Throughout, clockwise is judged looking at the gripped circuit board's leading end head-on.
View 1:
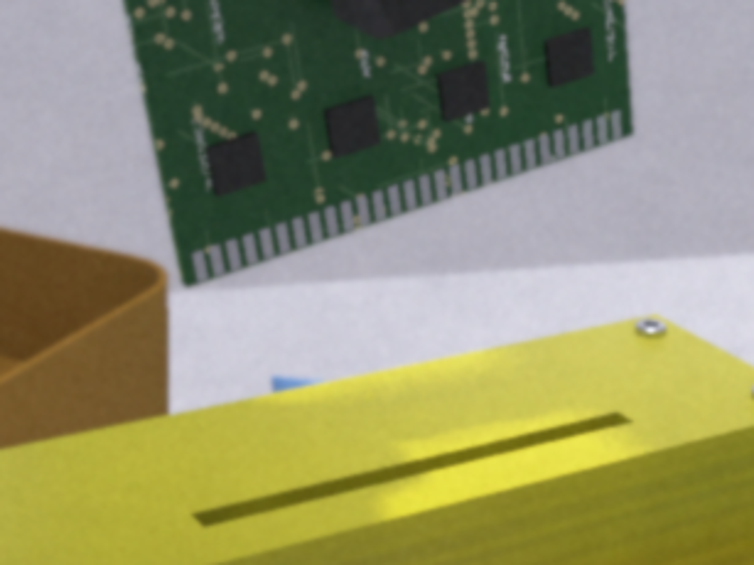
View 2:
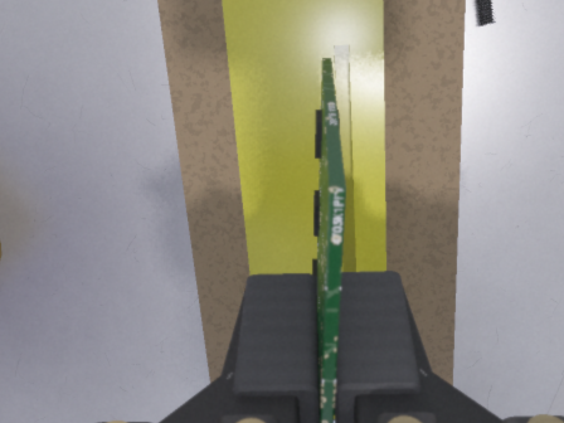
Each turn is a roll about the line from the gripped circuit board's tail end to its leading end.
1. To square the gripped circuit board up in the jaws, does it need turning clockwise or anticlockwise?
Clockwise
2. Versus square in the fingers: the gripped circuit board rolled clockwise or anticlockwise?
Anticlockwise
